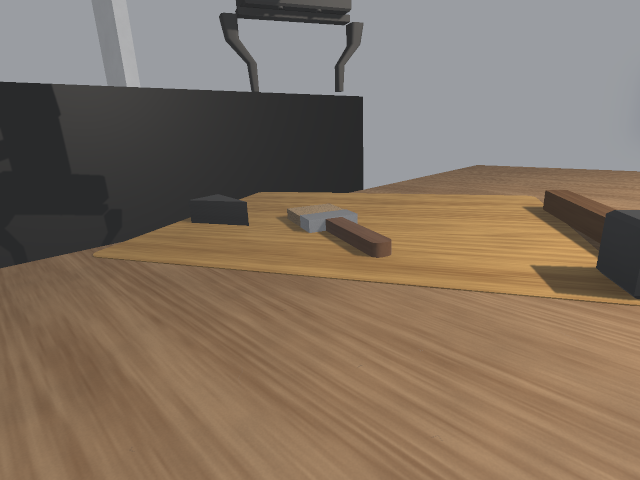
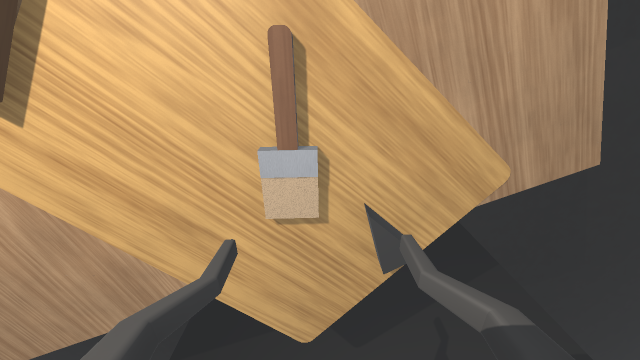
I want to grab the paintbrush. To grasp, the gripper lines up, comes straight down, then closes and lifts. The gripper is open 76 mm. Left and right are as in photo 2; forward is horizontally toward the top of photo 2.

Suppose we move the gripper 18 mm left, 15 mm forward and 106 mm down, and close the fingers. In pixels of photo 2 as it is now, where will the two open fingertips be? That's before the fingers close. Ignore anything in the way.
(249, 150) and (341, 147)

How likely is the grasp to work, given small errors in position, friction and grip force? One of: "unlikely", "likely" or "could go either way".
unlikely

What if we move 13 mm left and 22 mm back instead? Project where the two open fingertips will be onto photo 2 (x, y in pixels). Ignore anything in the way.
(216, 283) and (369, 278)

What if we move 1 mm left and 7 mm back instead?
(236, 258) and (396, 254)

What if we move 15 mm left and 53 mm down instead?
(236, 195) and (351, 192)

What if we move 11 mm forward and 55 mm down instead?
(258, 179) and (375, 176)

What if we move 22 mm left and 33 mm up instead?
(142, 310) and (366, 304)

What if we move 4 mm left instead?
(226, 247) and (390, 242)
